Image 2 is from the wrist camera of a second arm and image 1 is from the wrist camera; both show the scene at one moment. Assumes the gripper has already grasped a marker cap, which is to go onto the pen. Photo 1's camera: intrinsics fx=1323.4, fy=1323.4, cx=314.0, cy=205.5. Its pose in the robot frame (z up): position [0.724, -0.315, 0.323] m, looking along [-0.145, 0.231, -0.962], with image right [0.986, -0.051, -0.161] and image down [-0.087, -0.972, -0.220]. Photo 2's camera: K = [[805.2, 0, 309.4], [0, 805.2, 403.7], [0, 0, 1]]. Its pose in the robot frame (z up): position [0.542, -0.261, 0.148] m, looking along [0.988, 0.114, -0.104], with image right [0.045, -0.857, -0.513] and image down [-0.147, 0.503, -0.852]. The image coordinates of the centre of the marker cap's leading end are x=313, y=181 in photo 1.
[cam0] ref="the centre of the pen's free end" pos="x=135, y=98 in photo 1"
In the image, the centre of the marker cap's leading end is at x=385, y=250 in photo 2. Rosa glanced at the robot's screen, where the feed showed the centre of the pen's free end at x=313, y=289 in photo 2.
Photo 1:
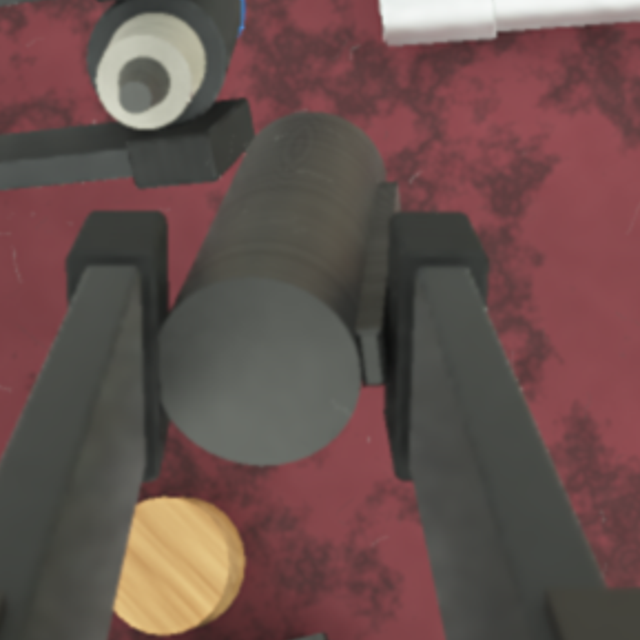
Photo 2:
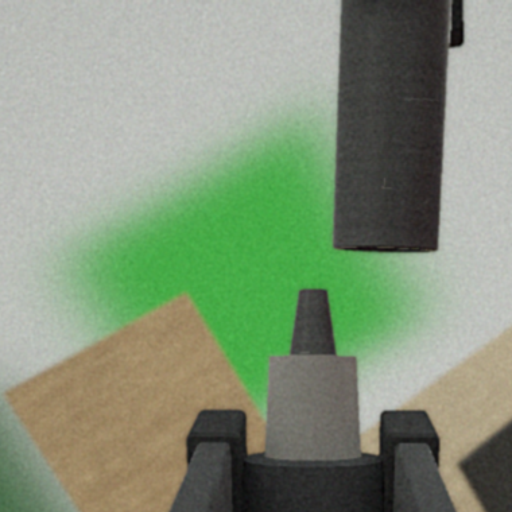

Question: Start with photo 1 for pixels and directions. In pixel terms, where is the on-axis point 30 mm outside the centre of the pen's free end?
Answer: x=102, y=152
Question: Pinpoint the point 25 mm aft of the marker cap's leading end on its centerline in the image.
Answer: x=293, y=249
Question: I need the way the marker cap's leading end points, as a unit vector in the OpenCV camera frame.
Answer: [0.09, -0.34, 0.94]
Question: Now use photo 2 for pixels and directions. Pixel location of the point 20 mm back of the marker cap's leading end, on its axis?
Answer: x=389, y=141
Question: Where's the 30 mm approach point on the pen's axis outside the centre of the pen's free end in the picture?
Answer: x=313, y=101
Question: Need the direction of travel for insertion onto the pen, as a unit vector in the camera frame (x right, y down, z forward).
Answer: [0.00, 1.00, 0.03]
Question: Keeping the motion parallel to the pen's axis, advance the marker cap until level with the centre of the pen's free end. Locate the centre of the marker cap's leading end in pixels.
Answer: x=384, y=303
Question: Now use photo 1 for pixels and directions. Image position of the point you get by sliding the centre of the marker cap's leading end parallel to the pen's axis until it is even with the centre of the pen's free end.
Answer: x=313, y=162
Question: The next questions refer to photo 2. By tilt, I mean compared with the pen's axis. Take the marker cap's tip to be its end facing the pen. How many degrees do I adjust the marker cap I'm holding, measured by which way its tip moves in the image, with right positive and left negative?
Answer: 2°
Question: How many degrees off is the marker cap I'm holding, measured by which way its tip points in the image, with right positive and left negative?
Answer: -2°
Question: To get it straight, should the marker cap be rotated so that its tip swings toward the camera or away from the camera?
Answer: Toward the camera
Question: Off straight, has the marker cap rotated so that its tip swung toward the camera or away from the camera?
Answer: Away from the camera
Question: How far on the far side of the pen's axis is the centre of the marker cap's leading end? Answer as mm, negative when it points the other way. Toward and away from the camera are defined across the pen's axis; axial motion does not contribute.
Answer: +24
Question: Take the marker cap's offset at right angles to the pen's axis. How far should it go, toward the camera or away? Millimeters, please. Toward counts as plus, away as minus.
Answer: +24 mm
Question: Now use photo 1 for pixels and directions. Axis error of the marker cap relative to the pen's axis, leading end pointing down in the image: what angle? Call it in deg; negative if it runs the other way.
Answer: -3
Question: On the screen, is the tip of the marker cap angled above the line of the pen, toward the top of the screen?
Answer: Yes
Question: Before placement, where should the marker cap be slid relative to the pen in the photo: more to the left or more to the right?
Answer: It should be slid more to the left.
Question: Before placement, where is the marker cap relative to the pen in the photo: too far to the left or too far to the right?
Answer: It's too far to the right.
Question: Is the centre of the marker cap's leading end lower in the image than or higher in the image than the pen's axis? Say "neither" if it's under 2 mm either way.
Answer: Lower
